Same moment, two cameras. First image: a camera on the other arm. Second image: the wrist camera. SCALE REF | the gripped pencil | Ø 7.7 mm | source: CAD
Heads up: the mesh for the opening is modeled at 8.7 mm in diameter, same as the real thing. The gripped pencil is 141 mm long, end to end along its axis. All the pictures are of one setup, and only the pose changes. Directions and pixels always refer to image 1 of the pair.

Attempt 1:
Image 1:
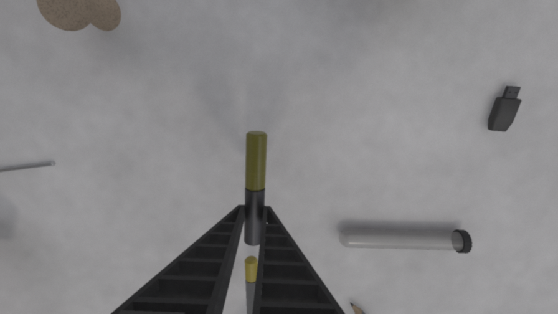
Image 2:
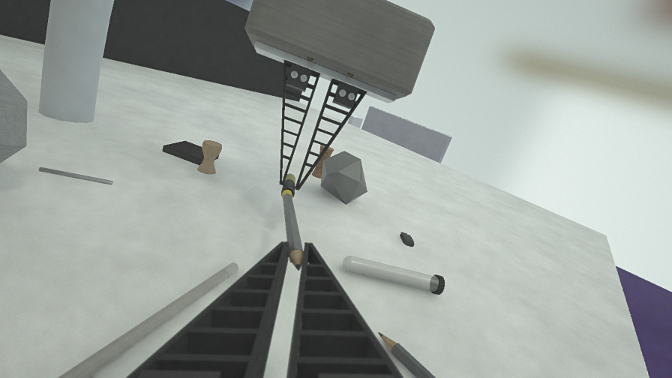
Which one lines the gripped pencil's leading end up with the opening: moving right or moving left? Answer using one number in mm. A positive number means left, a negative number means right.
-1.2

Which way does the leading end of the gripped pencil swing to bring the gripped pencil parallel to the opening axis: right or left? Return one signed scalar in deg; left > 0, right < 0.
-3

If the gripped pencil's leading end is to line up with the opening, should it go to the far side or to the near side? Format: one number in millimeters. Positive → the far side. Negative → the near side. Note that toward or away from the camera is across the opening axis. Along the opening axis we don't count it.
2.0

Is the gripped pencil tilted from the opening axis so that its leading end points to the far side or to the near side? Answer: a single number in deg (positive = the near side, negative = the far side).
-2

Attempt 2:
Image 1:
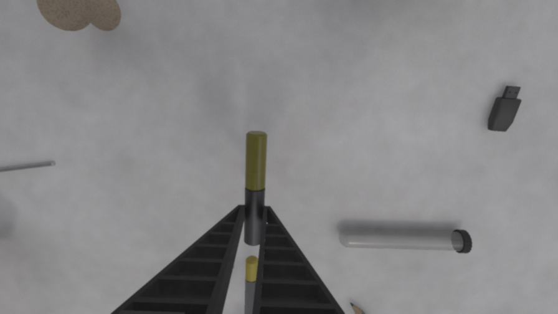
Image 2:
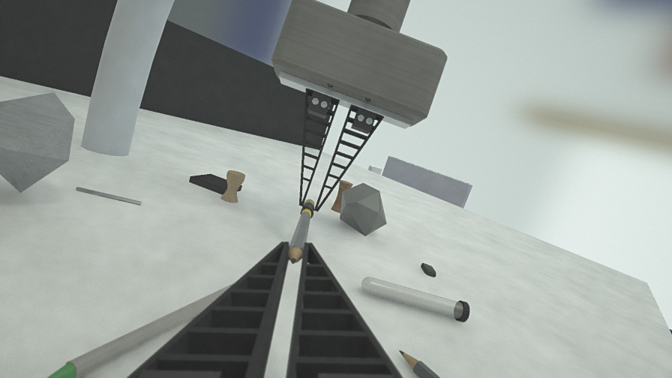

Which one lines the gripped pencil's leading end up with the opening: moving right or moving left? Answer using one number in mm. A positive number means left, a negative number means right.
-0.5

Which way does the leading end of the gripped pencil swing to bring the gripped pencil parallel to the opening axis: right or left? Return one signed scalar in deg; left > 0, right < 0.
0

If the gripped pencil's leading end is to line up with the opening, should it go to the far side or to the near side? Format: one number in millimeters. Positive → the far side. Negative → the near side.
1.3

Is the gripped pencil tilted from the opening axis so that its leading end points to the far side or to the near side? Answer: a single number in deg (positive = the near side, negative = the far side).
0

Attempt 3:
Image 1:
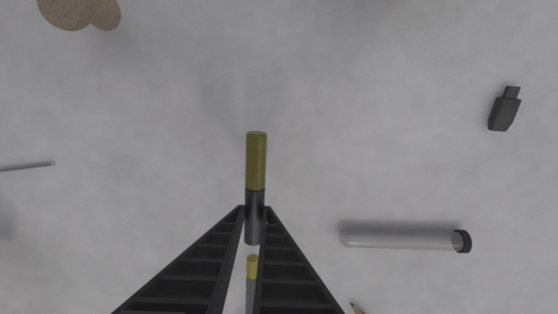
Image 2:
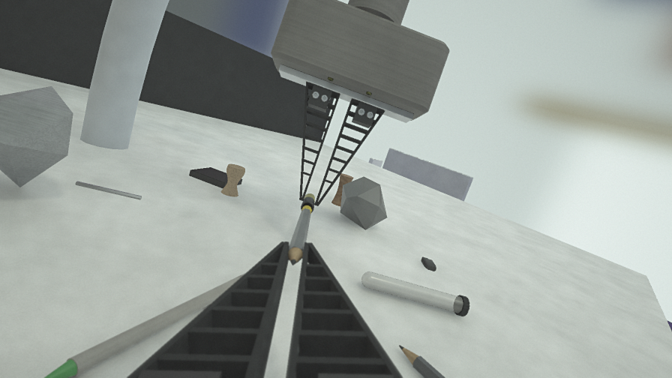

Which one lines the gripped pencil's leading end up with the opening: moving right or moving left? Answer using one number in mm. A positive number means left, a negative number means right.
0.0

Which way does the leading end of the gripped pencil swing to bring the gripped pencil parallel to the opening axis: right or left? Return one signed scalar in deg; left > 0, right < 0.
0

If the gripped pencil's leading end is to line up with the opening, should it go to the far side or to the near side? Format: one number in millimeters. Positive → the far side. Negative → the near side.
-0.1

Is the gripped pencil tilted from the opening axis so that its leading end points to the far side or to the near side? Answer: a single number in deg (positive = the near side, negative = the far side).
0
